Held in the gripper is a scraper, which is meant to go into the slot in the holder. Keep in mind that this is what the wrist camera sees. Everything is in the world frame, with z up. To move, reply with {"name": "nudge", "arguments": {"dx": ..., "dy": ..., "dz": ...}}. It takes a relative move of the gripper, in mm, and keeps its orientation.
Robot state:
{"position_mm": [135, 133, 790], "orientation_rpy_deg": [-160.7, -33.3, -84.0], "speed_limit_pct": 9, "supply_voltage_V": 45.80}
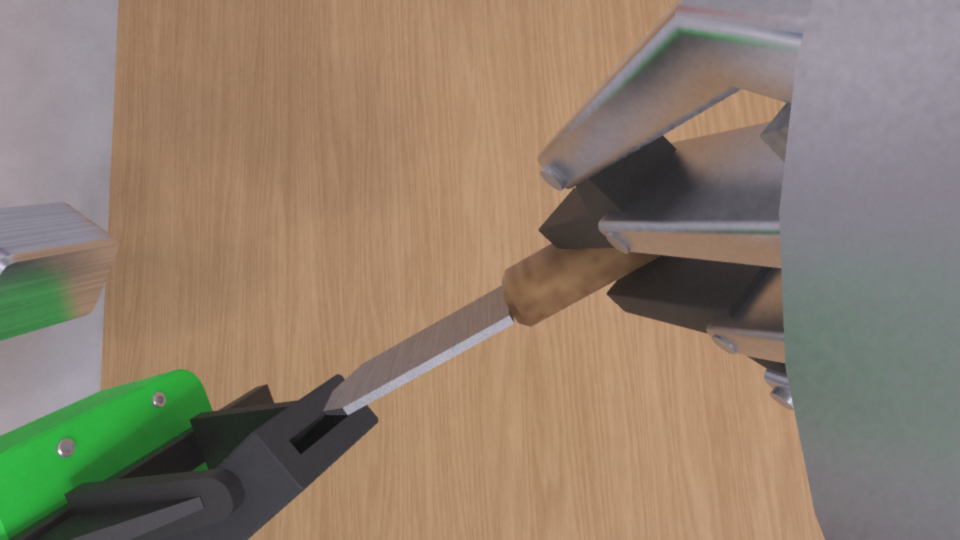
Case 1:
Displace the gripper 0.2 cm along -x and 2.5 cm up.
{"name": "nudge", "arguments": {"dx": -2, "dy": 0, "dz": 25}}
